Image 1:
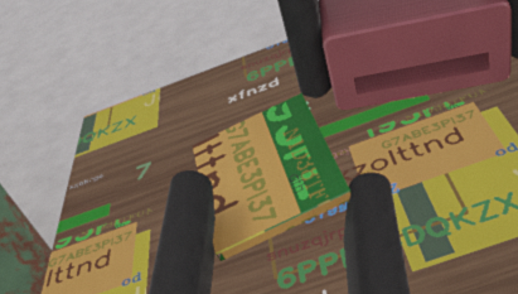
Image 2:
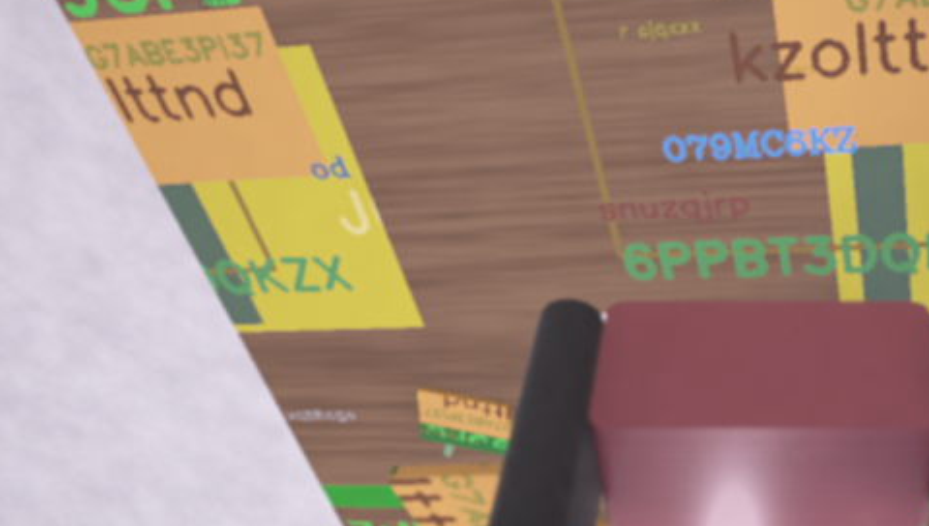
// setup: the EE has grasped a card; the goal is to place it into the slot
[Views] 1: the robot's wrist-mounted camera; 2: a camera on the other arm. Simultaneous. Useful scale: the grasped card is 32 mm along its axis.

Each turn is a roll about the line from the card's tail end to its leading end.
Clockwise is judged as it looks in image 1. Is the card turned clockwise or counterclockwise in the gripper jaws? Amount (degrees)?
23° counterclockwise
